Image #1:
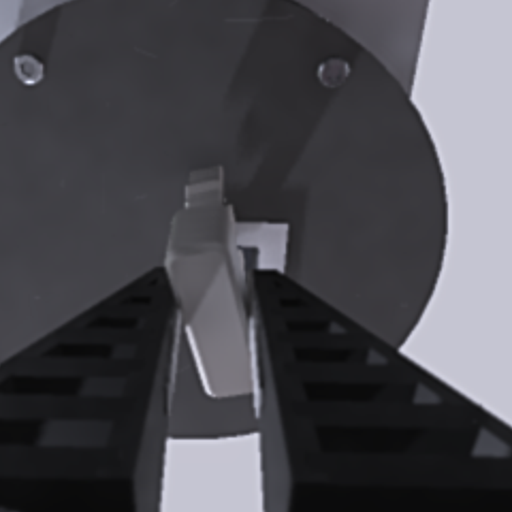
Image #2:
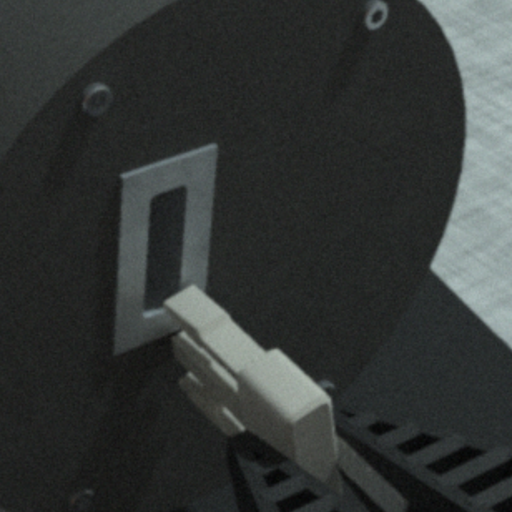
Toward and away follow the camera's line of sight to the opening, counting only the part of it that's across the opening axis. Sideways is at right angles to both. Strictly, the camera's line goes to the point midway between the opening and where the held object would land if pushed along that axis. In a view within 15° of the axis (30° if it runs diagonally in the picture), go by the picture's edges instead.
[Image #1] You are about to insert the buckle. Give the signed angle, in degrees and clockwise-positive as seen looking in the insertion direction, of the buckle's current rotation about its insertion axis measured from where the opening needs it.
-14°
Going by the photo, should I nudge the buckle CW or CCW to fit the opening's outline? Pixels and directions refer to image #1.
Nudge it 14° CW.
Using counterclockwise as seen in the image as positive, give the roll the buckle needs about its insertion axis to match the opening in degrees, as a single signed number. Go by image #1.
-14
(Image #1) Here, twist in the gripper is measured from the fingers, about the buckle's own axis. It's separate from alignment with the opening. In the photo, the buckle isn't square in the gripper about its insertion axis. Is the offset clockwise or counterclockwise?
Counterclockwise
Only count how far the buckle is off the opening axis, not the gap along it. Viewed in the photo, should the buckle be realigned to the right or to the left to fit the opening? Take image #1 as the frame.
Right
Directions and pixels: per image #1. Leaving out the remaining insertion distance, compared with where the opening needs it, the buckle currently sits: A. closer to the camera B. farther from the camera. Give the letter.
A
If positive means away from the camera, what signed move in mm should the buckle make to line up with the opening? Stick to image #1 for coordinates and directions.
+24 mm
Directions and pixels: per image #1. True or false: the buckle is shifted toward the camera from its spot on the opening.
True
